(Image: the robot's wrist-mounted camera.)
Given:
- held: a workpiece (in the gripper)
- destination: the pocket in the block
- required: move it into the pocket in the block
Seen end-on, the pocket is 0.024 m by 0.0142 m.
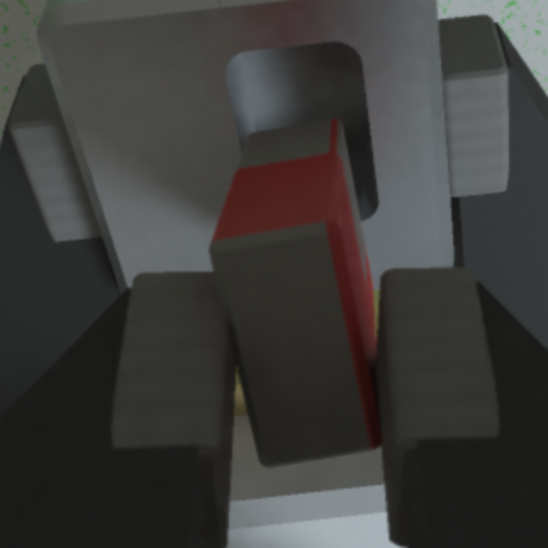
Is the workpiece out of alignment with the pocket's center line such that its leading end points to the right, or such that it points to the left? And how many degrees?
Right, 2°

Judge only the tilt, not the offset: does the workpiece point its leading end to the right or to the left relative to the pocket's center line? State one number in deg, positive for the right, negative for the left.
+2

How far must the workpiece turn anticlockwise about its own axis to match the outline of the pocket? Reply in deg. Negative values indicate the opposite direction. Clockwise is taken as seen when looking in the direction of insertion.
-4

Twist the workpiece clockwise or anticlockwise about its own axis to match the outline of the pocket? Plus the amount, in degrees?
Clockwise, 4°

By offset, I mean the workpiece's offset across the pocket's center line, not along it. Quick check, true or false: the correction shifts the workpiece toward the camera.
True

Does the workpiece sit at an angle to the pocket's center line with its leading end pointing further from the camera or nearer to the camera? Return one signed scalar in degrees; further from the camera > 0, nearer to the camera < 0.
+20

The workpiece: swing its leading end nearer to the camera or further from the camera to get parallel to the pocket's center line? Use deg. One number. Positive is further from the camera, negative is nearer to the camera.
-20

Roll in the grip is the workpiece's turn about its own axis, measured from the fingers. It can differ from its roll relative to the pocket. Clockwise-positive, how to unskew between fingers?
+11°

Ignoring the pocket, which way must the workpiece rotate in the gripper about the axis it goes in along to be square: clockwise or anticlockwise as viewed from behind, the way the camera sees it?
clockwise
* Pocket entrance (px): (305, 142)
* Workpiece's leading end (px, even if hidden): (311, 213)
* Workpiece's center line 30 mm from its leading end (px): (299, 336)
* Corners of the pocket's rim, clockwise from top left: (220, 54), (359, 38), (381, 220), (258, 233)
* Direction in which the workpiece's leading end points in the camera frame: [-0.04, -0.30, 0.95]

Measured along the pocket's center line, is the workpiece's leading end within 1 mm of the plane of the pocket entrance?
No
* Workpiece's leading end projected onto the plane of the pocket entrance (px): (310, 177)
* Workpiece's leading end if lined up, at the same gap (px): (306, 177)
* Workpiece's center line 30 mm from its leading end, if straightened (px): (315, 437)
